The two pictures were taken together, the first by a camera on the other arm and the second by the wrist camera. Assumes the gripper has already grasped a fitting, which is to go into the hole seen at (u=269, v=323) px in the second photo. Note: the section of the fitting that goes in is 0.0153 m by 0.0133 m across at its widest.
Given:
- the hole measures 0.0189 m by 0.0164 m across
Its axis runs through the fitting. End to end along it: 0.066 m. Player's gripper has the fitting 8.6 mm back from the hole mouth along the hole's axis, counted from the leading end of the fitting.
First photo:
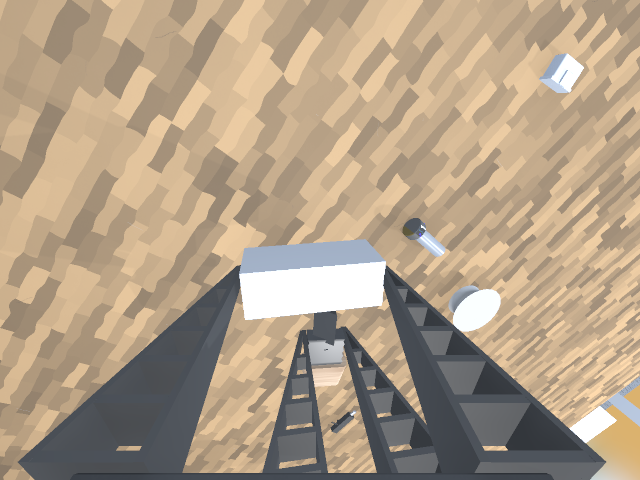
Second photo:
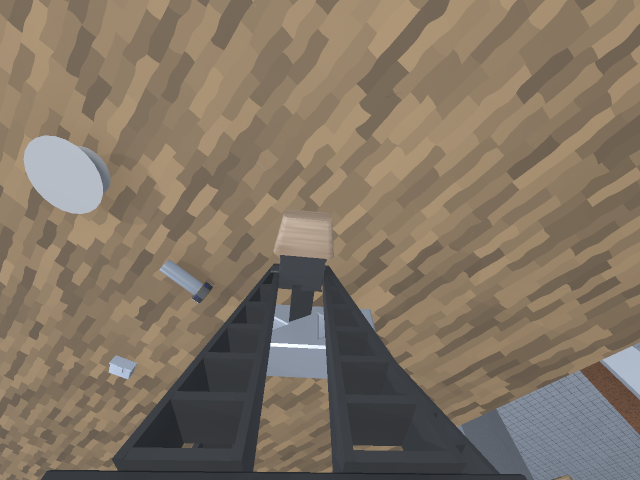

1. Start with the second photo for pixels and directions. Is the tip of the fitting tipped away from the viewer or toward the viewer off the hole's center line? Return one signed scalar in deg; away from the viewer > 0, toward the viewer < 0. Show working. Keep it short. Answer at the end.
If it were straight, the fitting would be seen about 44° from end-on
It's seen about 47° from end-on
Its back end leans 47 - 44 = 3° away from the viewer, so its tip points toward the viewer
Final answer: -3
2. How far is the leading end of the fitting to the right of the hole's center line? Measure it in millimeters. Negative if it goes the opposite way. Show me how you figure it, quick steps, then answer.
Tip at (296, 313), hole at (269, 323)
Gap along the axis ≈ 8.6 mm
Pushed straight in, it lands at (296, 323)
Its miss has a component of 27.4 px to the right
Scale that way ≈ 1.6 px/mm
Offset = 27.4 / 1.6 = 17.1 mm
Final answer: +17.1
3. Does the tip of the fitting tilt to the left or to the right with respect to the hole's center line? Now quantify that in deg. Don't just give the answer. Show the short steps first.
Tip at (296, 313)
50 mm back along its center line: (304, 242)
If it were straight, that would be at (298, 245)
The difference has a component of 6.3 px to the right
At about 1.89 px/mm, that's 6.3 / 1.89 = 3.3 mm
Its back end leans asin(3.3 / 50) = 4° that way, so its tip points to the left
Final answer: left, 4°
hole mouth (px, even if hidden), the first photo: (354, 294)
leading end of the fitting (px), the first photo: (328, 307)
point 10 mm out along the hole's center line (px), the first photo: (354, 307)
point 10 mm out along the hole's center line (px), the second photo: (268, 311)
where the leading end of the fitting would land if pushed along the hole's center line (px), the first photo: (328, 296)
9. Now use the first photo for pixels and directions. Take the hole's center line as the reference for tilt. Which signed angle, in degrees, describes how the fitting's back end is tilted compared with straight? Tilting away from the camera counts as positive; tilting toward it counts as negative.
+2°
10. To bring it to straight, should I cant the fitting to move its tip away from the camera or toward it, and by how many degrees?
Tip away from the camera, 2°
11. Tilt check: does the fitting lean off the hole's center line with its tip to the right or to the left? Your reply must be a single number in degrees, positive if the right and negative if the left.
+4
